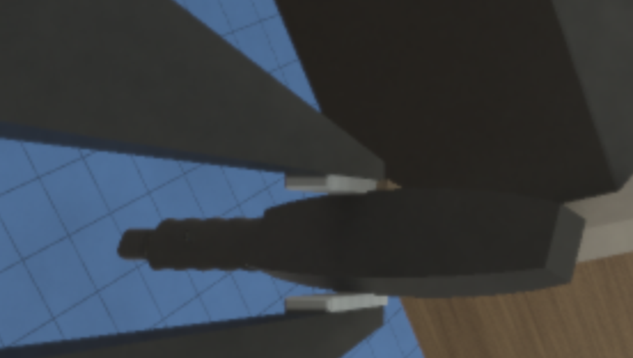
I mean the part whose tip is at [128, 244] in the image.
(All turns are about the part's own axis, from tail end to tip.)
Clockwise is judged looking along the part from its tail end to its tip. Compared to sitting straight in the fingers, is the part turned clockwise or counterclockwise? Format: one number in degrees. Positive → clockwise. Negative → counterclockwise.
21.4
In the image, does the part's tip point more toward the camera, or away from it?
Away
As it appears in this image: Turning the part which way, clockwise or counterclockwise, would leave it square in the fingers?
Counterclockwise
